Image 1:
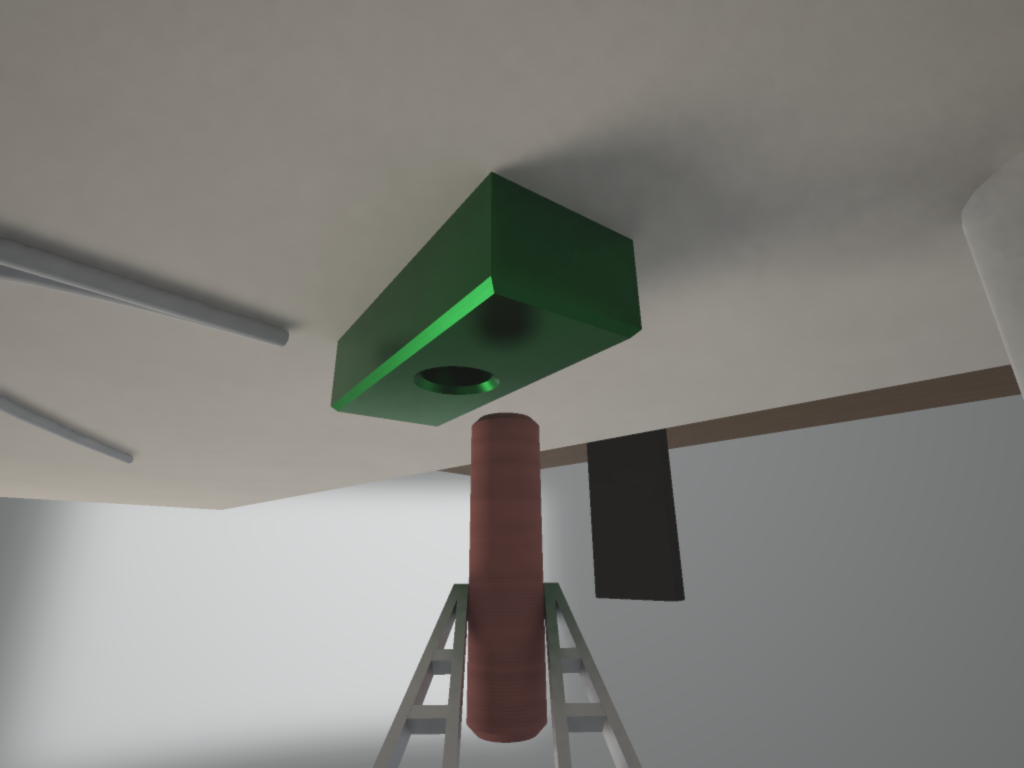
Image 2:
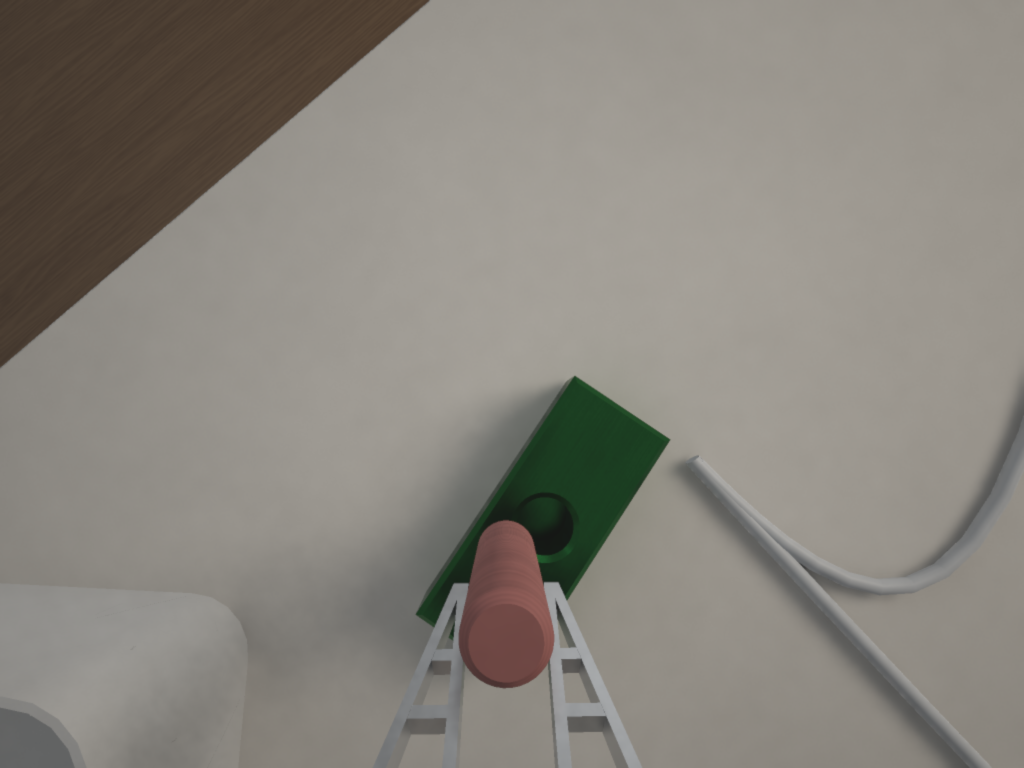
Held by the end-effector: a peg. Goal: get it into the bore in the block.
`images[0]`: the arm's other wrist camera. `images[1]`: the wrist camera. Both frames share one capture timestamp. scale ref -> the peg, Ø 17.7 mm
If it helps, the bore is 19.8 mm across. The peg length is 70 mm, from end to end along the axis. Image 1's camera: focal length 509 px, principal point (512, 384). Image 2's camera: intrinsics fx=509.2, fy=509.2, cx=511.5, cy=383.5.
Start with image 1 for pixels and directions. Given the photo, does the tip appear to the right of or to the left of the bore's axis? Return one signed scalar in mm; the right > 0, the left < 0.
13.3
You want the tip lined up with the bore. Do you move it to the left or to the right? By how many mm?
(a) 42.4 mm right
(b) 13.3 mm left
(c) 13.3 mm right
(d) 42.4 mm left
b
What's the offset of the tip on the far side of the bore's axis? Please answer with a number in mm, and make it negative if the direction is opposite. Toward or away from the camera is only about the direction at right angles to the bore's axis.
-4.5
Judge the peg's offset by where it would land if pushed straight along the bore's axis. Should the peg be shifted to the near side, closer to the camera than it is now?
No
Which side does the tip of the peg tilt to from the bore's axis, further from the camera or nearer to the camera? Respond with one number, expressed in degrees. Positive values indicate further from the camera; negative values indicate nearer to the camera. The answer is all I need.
0
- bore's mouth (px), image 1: (456, 381)
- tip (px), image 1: (505, 419)
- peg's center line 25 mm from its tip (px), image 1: (505, 517)
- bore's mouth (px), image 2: (545, 527)
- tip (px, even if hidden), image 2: (505, 547)
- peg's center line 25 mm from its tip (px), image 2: (506, 570)
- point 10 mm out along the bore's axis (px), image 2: (547, 533)
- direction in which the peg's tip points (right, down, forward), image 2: [-0.01, 0.08, 1.00]
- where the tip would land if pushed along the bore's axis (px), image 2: (505, 539)
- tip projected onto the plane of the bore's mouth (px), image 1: (505, 376)
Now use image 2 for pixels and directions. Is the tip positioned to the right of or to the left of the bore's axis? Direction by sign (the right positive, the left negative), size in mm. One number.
-13.4
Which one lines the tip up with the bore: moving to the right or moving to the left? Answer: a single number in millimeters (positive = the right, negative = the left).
13.4
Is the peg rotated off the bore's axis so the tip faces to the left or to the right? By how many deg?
0 deg
